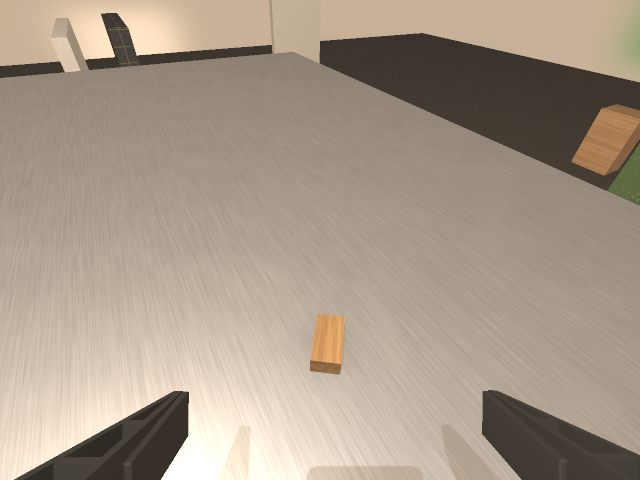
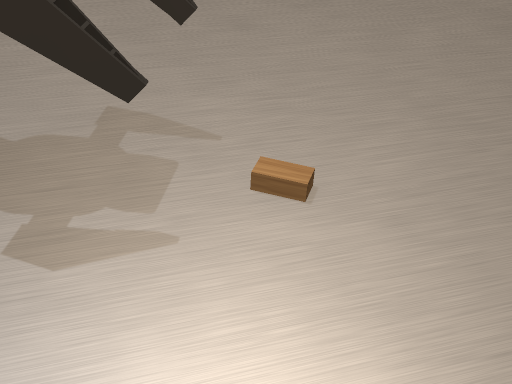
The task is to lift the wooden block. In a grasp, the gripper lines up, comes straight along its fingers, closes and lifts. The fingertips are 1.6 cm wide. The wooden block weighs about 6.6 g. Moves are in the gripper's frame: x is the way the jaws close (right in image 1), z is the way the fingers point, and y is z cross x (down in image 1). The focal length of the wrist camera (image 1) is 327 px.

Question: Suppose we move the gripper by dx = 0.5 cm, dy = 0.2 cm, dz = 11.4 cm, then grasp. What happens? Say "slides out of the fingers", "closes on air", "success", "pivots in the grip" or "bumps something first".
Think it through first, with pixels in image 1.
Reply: Open fingertips: (256, 331) and (407, 331)
Their height above the table: 1.2 cm
Way in: clear.
The fingers overlap it by 1.4 cm from their tips.
Width at the pads: 2.1 cm
Once gripped, the pads press on it head-on.
Weight: about 6.6 g
Center of mass: (328, 342)
The pads can hold that.
Answer: success

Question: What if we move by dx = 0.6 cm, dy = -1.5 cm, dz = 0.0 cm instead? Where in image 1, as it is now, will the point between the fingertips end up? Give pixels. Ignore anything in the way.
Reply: (353, 371)

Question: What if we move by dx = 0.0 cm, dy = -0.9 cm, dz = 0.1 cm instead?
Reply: (337, 386)
